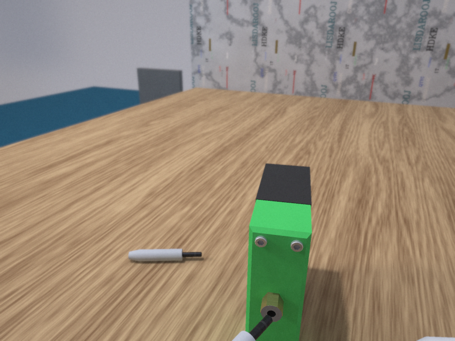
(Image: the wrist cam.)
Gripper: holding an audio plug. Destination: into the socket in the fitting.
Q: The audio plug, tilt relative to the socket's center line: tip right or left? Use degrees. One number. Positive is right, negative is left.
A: 29
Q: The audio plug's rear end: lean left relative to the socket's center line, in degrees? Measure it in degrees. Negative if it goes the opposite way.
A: 29
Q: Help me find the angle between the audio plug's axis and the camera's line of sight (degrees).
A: 54 degrees
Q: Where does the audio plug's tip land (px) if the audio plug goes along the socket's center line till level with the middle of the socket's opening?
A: [271, 300]
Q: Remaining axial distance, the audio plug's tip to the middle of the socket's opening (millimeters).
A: 9.5 mm
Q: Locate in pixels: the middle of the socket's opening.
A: [271, 313]
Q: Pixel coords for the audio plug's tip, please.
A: [269, 318]
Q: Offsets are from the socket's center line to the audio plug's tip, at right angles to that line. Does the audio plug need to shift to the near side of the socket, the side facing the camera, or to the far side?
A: far
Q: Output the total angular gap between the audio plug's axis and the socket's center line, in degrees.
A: 29 degrees
